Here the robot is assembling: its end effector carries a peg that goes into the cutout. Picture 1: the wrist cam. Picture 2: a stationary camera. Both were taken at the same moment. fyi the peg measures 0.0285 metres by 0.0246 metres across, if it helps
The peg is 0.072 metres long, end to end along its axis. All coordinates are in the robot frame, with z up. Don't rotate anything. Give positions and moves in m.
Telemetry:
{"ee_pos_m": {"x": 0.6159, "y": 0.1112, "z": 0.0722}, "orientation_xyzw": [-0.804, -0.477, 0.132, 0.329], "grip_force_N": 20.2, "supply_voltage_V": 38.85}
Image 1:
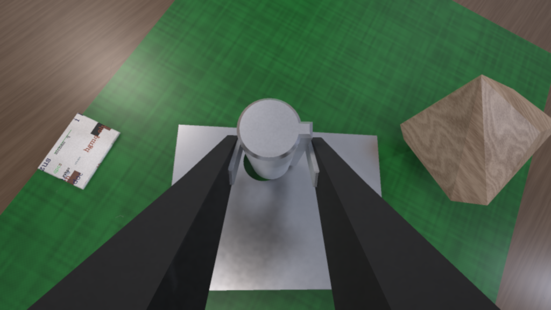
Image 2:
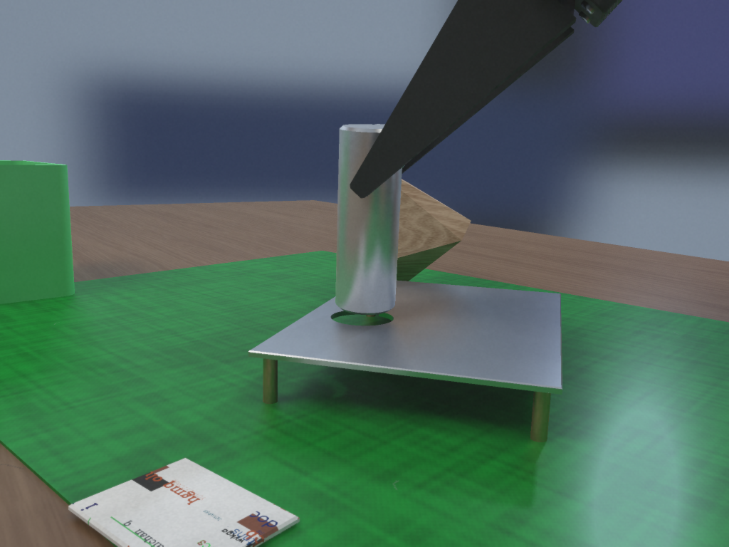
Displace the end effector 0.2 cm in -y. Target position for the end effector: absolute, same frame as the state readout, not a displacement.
{"x": 0.6159, "y": 0.1092, "z": 0.0722}
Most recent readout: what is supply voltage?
38.85 V
